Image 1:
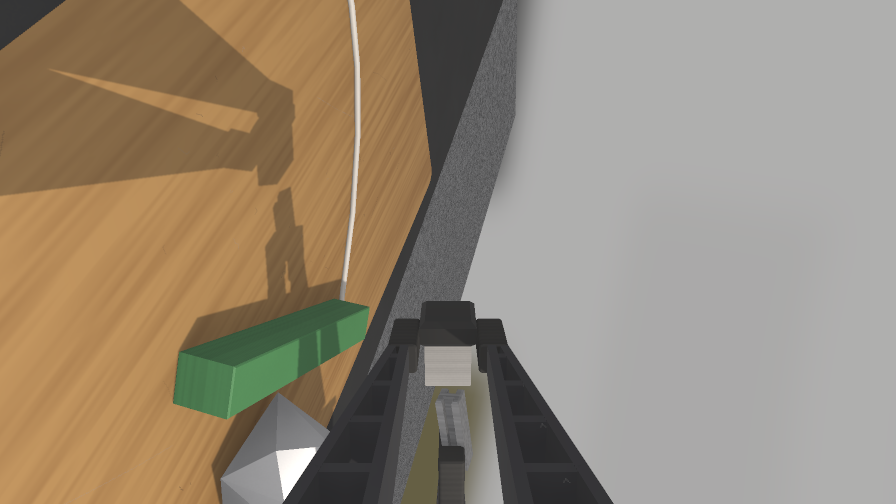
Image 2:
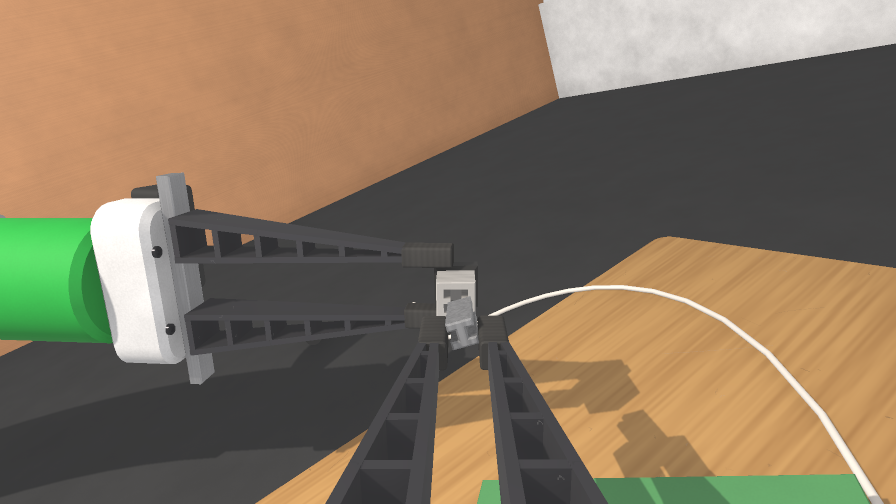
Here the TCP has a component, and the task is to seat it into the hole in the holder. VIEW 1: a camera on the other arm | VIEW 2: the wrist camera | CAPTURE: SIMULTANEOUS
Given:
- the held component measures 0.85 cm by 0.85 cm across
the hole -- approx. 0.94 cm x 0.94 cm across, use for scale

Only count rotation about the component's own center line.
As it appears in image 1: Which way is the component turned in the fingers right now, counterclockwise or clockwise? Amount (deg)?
Clockwise, 16°
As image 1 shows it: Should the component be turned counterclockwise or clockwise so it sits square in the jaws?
Counterclockwise
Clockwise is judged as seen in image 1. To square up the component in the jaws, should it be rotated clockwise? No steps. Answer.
No
